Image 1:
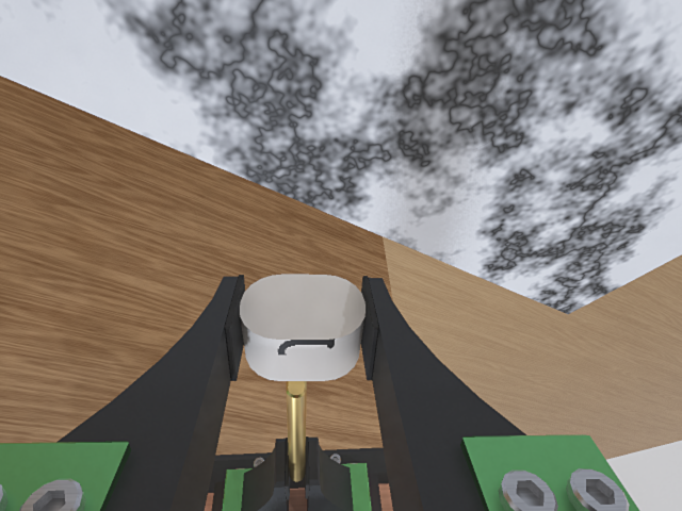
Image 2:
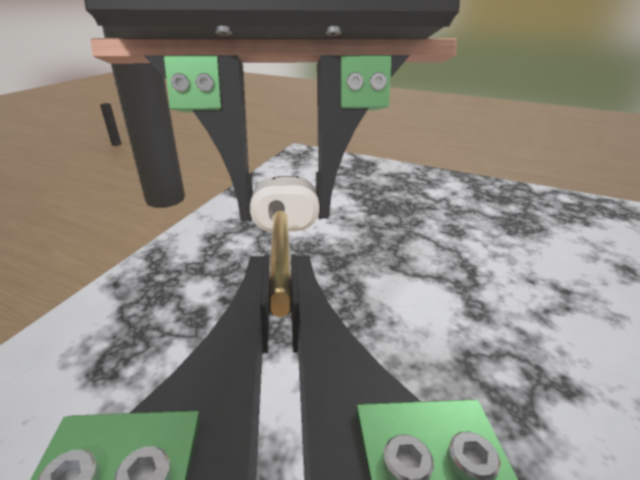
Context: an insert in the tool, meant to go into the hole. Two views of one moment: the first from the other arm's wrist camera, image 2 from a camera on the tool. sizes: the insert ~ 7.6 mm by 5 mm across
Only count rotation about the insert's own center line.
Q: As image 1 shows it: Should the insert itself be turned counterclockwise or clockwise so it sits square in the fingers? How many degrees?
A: 1° counterclockwise
